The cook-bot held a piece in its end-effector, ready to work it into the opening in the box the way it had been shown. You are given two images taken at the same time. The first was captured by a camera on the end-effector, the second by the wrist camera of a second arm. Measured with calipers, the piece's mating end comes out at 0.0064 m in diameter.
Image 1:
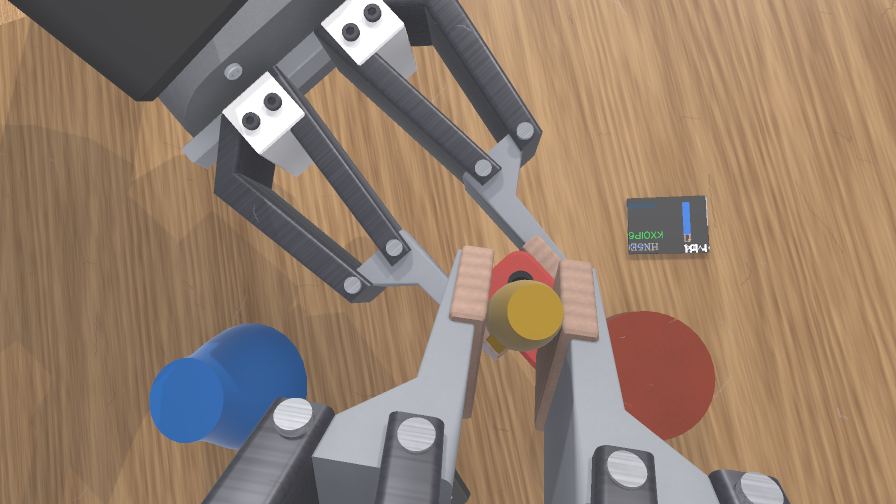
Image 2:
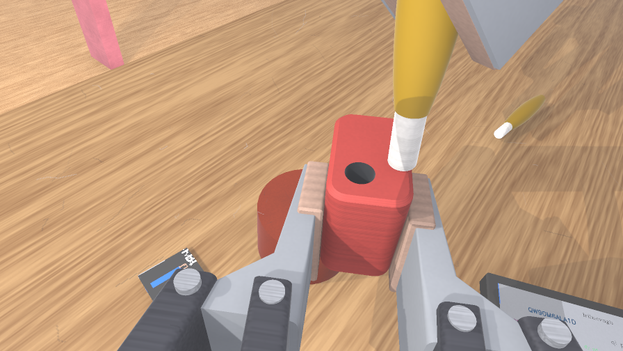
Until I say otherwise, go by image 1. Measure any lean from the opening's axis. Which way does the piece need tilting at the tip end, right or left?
Right

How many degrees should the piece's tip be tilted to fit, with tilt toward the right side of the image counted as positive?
5°

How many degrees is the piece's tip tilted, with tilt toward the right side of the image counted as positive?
-5°

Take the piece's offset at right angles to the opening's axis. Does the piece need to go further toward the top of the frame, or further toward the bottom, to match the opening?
Further toward the top

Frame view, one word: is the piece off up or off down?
down

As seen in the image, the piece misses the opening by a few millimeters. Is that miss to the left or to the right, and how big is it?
To the left, 4.0 mm

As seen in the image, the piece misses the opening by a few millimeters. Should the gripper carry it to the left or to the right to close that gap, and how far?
To the right, 4.0 mm

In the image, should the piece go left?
No
